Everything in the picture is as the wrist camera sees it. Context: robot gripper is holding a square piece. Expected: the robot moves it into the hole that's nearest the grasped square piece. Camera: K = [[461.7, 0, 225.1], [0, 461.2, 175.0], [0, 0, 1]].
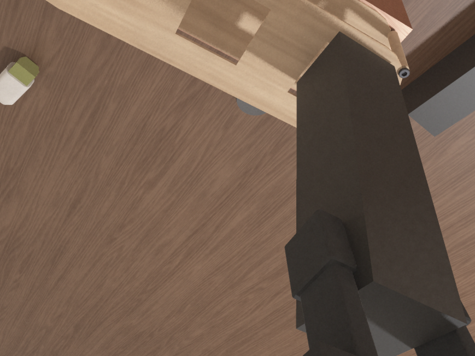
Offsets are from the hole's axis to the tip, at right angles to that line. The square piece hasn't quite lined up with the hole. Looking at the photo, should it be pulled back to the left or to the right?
It should be pulled back to the left.
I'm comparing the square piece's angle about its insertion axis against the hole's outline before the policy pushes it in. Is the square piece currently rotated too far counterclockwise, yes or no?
No.
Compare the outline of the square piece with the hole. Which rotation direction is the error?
Clockwise
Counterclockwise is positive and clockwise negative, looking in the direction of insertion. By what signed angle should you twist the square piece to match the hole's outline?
+2°
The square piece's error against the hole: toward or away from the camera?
Toward
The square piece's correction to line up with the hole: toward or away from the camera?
Away
